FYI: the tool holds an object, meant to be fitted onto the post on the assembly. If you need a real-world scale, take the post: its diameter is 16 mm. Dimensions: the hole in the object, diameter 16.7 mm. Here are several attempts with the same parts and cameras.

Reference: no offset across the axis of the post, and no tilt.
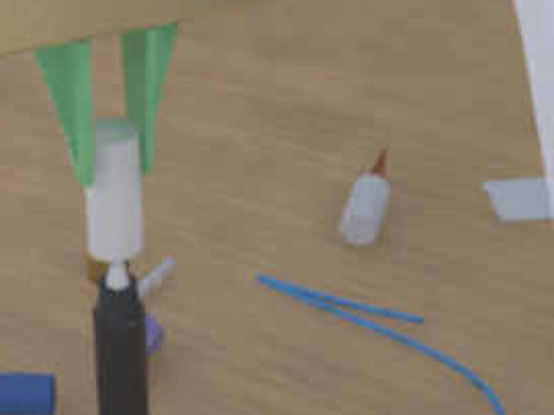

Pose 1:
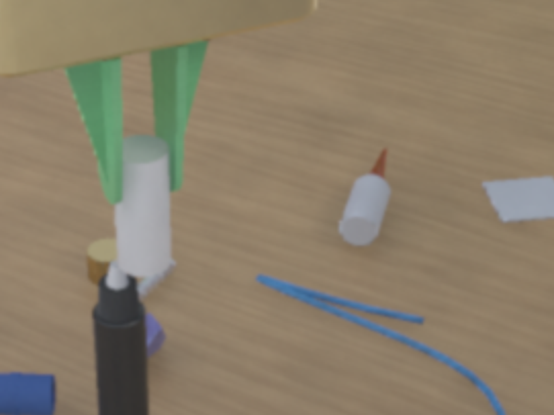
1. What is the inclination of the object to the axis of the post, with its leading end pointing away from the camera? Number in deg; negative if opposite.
1

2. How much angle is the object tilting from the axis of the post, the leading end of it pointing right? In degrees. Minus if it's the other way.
0

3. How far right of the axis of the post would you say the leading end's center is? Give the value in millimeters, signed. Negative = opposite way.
9.9
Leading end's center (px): (144, 261)

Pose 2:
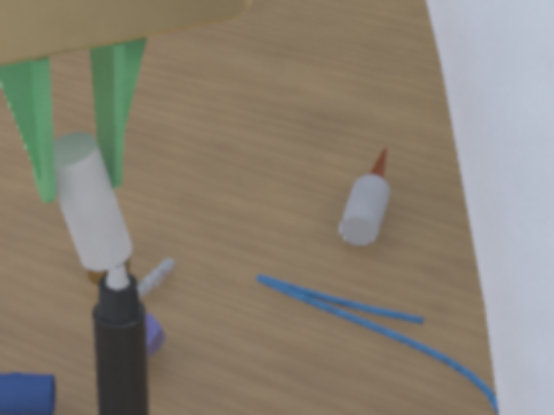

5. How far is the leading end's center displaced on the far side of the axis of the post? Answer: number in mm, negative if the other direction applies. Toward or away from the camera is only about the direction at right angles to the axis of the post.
-0.7

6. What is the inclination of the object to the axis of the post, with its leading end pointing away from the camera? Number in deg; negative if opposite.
4

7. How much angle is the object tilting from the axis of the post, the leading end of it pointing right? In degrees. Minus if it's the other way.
13

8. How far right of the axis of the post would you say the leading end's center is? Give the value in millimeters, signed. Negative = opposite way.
-3.5
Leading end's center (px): (106, 253)

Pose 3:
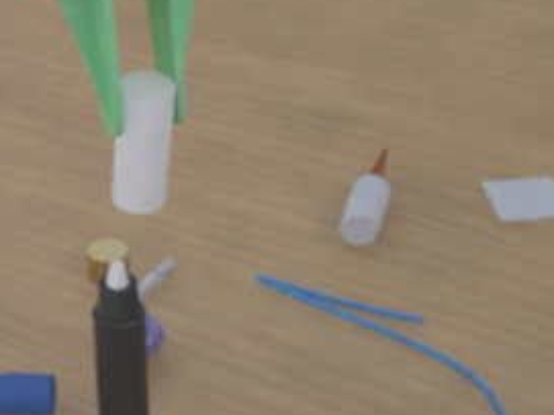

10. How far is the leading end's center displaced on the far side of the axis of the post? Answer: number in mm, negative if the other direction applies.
12.4

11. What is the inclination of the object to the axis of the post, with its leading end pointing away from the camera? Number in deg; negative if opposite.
3

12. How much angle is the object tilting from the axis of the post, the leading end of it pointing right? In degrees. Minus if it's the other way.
-6

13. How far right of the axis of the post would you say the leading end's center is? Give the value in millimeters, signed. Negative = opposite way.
8.7
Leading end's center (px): (138, 198)

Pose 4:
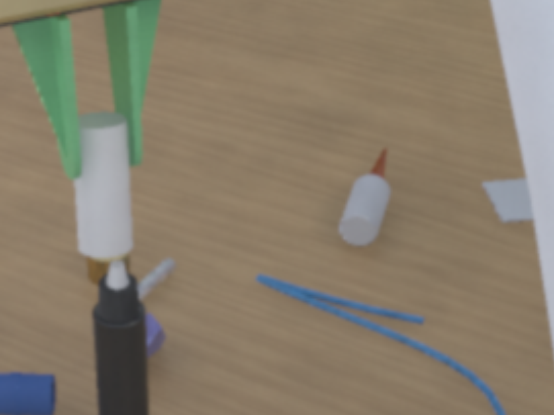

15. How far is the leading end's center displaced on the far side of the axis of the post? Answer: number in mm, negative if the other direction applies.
-3.5

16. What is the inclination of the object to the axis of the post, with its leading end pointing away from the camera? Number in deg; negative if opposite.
-12

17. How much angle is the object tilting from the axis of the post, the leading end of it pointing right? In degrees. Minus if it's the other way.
0

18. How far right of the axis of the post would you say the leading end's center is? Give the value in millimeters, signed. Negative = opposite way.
-3.7
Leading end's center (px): (105, 247)

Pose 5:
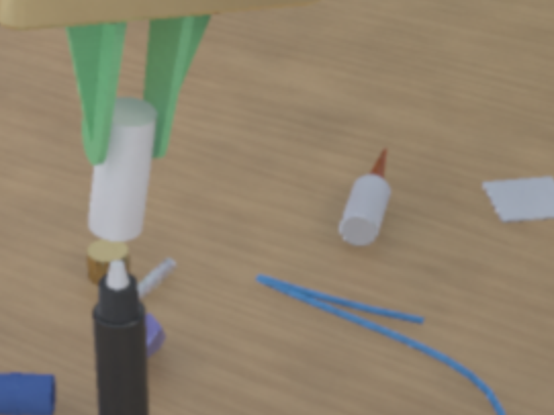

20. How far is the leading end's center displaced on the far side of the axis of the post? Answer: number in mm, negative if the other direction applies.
0.0

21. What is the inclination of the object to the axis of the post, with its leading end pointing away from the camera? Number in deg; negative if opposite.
3

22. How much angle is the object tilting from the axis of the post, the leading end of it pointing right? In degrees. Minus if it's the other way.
-8

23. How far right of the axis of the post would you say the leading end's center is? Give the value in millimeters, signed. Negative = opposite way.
0.0
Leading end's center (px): (115, 225)
